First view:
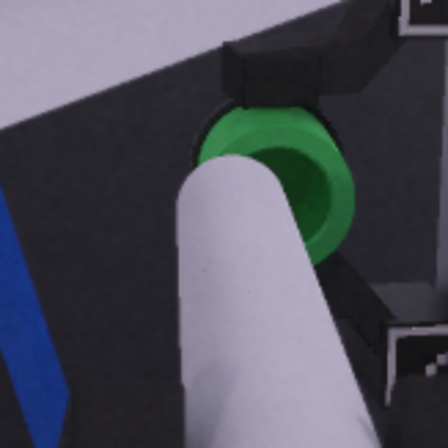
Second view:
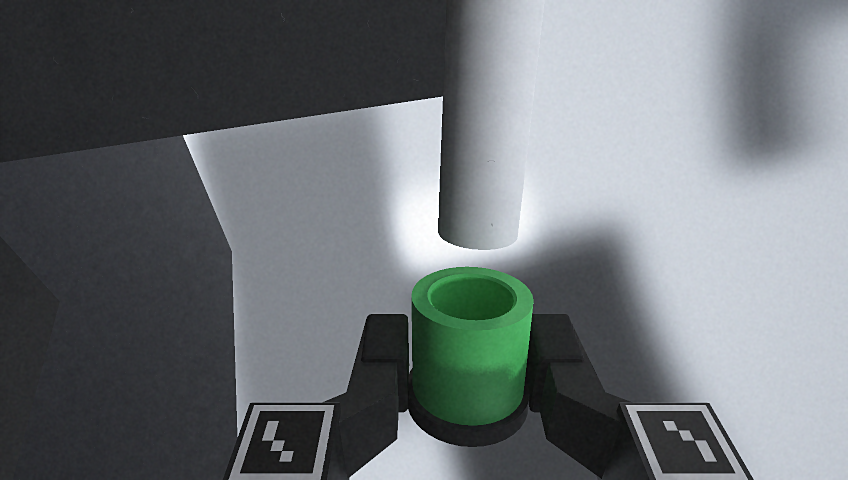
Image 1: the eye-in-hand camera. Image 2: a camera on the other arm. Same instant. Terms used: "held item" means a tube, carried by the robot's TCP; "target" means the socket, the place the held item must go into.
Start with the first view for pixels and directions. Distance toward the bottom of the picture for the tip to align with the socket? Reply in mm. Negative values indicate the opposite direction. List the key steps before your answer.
Tip at (231, 208), socket at (278, 201)
Gap along the axis ≈ 11.1 mm
Pushed straight in, it lands at (228, 192)
Its miss has a component of 8.9 px toward the top of the picture
Scale that way ≈ 5.62 px/mm
Offset = 8.9 / 5.62 = 1.6 mm
Answer: +1.6
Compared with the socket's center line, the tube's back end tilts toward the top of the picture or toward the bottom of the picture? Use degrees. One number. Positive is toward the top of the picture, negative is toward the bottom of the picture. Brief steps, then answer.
Tip at (231, 208)
50 mm back along its center line: (249, 300)
If it were straight, that would be at (250, 308)
The difference has a component of 8.8 px toward the top of the picture
At about 7.43 px/mm, that's 8.8 / 7.43 = 1.2 mm
Its back end leans asin(1.2 / 50) = 1° that way, so its tip points toward the bottom of the picture
Answer: +1
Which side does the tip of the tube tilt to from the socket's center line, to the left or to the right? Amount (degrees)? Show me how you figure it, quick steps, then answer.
Tip at (231, 208)
50 mm back along its center line: (249, 300)
If it were straight, that would be at (250, 308)
The difference has a component of 0.6 px to the left
At about 7.81 px/mm, that's 0.6 / 7.81 = 0.1 mm
Its back end leans asin(0.1 / 50) = 0° that way
Answer: 0°
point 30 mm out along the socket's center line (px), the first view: (294, 250)
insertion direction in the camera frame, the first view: [-0.01, -0.23, 0.97]
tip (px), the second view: (477, 232)
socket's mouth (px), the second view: (471, 294)
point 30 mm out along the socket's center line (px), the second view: (478, 161)
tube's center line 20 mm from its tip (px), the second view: (484, 144)
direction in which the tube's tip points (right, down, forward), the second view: [-0.02, 0.91, 0.42]
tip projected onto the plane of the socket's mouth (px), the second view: (475, 275)
